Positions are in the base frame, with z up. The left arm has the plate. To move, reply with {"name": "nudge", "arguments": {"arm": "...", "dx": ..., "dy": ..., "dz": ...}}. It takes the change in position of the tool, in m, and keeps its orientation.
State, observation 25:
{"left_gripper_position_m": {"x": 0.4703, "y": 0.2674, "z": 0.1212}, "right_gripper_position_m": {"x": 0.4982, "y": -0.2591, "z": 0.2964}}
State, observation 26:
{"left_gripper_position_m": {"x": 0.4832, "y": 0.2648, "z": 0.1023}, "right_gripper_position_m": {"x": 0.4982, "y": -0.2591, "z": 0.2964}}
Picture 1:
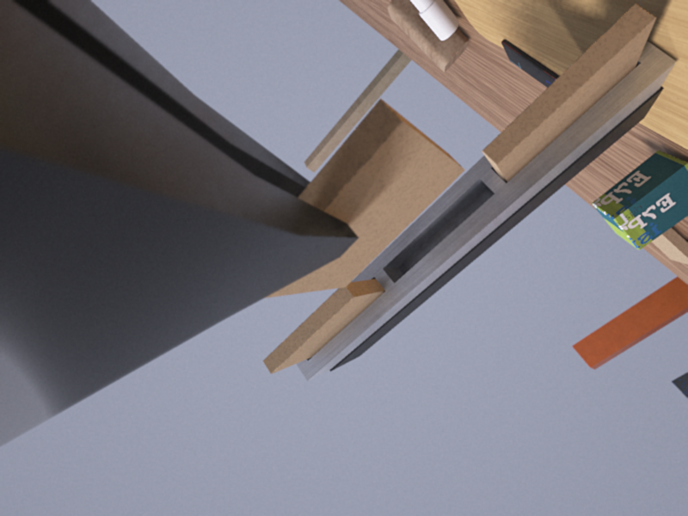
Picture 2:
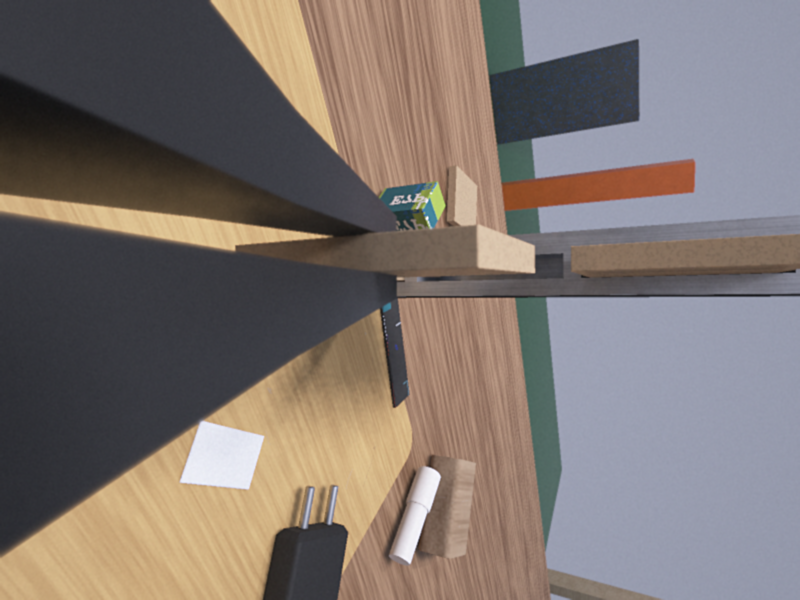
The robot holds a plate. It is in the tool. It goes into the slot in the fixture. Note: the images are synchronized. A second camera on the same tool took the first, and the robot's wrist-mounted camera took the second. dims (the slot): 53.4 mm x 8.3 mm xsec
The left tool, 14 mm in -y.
{"name": "nudge", "arguments": {"arm": "left", "dx": 0.0000, "dy": -0.0140, "dz": 0.0000}}

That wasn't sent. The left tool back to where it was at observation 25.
{"name": "nudge", "arguments": {"arm": "left", "dx": -0.0129, "dy": 0.0026, "dz": 0.0189}}
